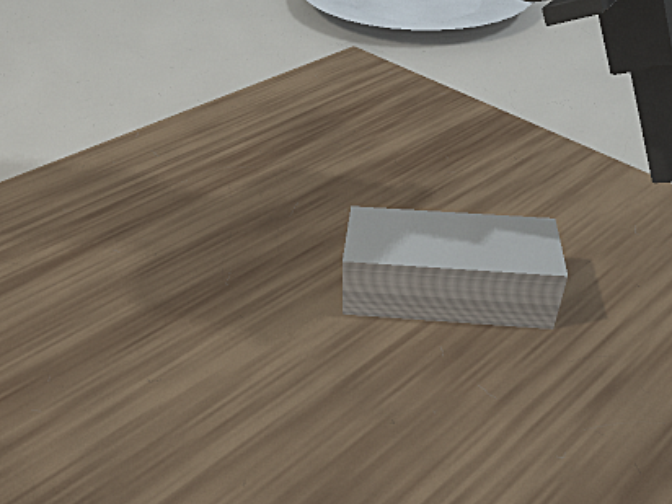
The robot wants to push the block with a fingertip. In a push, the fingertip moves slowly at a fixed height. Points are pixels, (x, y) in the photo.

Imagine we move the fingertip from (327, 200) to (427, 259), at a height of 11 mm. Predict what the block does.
It slides, and turns counterclockwise by about 15° (seen from above).
